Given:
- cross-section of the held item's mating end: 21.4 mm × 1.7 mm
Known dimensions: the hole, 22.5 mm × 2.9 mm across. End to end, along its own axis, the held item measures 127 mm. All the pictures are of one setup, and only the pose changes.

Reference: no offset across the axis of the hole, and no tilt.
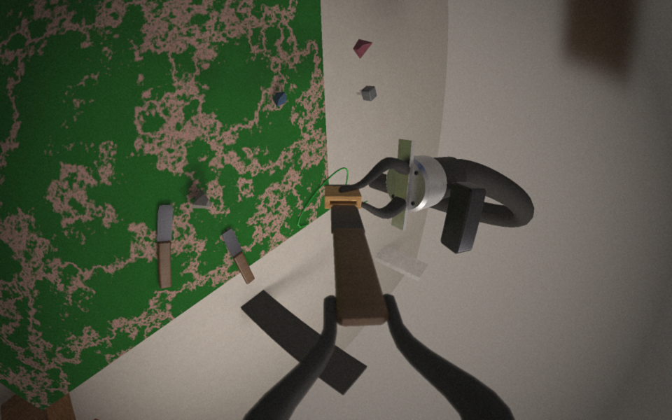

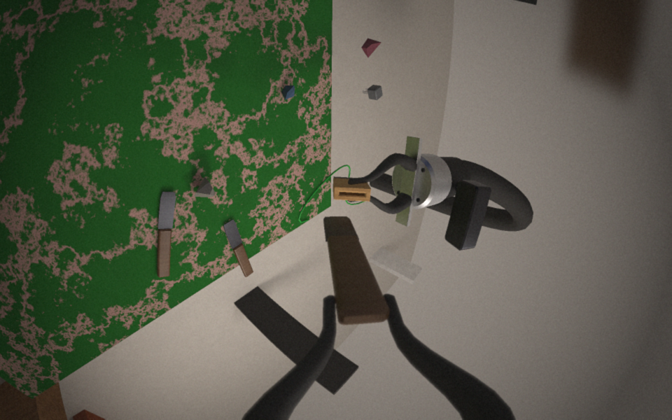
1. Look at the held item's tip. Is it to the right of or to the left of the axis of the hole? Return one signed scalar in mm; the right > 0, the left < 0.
-17.0
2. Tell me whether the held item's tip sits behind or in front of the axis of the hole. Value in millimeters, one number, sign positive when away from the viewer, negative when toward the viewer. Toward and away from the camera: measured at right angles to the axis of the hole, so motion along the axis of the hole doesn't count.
13.4
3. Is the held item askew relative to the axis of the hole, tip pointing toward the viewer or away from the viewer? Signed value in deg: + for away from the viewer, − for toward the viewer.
4
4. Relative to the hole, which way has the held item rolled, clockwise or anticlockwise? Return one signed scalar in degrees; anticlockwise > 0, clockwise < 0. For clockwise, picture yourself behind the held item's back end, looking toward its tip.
3
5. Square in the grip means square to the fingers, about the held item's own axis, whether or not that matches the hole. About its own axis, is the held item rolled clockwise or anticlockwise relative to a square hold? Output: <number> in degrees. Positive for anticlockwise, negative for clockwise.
0
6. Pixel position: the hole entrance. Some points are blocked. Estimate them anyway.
(352, 194)
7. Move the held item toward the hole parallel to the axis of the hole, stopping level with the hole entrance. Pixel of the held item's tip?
(335, 212)
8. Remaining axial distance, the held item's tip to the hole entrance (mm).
Hard to tell from this far: roughly 2 to 24 mm. A closer look would help.

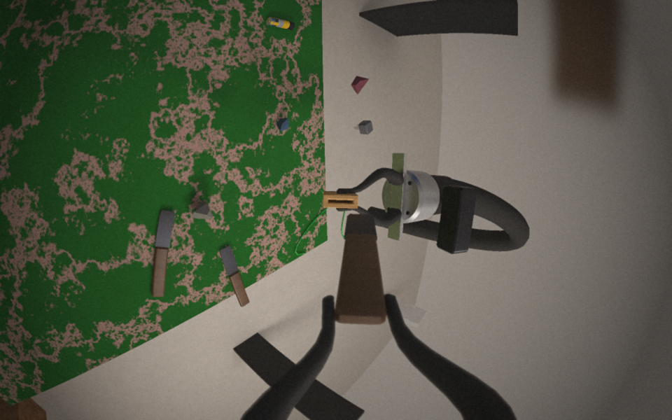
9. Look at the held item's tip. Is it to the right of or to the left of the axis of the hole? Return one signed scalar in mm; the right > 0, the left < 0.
15.3
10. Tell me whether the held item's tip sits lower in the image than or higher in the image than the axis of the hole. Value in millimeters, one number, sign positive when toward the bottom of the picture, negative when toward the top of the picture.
8.5
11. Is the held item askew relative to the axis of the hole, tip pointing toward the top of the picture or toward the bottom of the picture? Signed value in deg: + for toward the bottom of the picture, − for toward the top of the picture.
-8
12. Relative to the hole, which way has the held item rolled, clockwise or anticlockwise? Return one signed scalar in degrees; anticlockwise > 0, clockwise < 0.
1
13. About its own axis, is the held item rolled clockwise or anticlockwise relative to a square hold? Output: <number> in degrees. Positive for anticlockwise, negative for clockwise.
0
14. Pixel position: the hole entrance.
(340, 201)
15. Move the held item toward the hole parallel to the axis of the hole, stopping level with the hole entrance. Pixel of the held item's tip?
(357, 210)
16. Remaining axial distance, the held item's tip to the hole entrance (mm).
Hard to tell when looking along the axis: roughly 9 to 32 mm. A side view would settle it.

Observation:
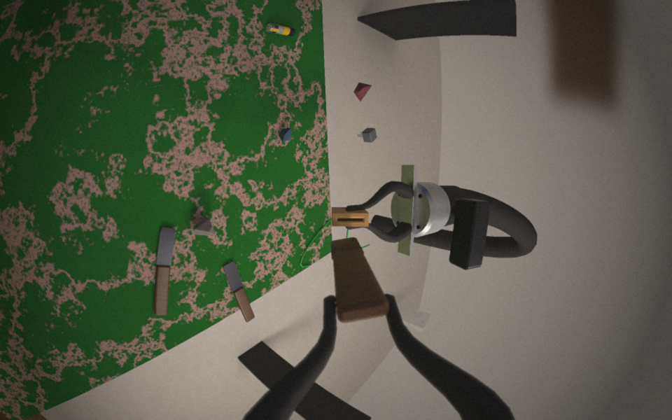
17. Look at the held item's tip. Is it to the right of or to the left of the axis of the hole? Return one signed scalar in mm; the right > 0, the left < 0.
-6.3
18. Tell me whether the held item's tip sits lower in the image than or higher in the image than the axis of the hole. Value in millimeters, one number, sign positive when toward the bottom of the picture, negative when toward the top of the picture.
16.4
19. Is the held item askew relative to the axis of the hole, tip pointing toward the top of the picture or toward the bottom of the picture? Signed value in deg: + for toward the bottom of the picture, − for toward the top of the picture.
2
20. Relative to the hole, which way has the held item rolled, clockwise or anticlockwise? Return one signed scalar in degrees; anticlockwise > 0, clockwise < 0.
10
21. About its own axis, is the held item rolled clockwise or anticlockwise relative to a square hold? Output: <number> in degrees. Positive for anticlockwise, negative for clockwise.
10
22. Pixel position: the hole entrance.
(350, 219)
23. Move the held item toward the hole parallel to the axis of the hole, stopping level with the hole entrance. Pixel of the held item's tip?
(343, 238)
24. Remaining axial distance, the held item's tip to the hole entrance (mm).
Hard to tell when looking along the axis: roughly 0 to 15 mm. A side view would settle it.
